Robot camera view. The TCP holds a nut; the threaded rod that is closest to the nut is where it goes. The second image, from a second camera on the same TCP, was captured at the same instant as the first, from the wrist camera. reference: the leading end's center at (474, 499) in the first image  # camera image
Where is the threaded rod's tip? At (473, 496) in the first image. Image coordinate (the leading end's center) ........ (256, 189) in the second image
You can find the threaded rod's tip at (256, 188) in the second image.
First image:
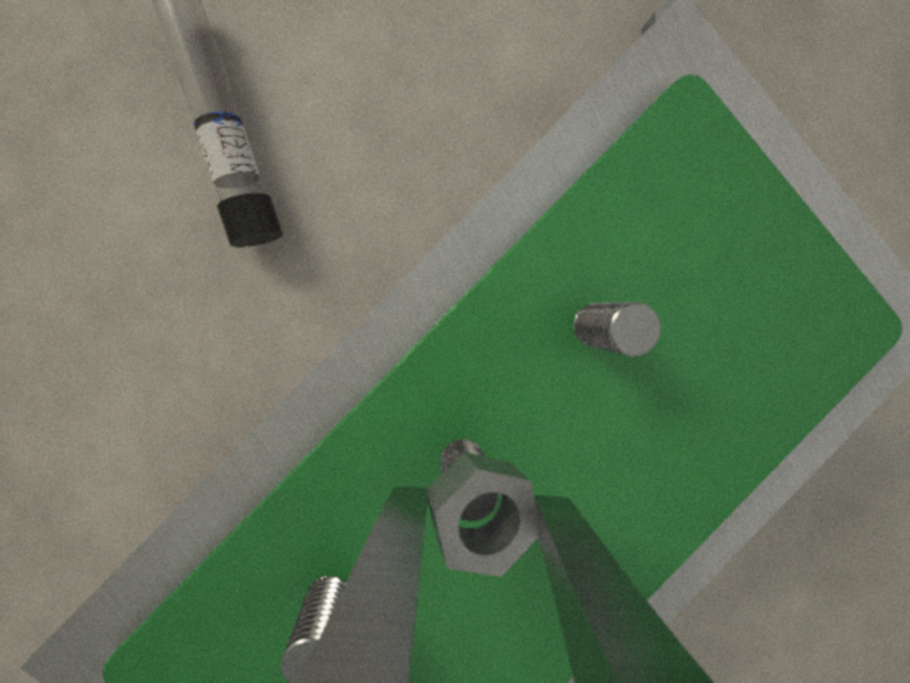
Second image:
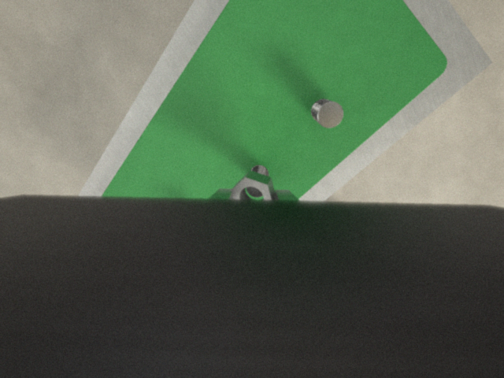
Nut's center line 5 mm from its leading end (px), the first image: (483, 513)
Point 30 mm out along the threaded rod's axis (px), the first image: (510, 619)
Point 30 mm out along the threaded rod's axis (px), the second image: (249, 225)
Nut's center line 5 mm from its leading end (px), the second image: (253, 194)
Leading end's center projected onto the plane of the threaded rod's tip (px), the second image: (256, 188)
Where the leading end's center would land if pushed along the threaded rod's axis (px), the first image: (473, 496)
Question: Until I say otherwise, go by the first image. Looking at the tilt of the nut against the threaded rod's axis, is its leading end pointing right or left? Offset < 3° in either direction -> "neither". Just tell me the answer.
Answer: Left
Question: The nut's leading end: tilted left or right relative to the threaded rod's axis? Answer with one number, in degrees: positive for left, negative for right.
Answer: 8.4
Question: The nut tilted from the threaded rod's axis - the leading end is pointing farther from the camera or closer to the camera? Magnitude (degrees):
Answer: 2.5° closer
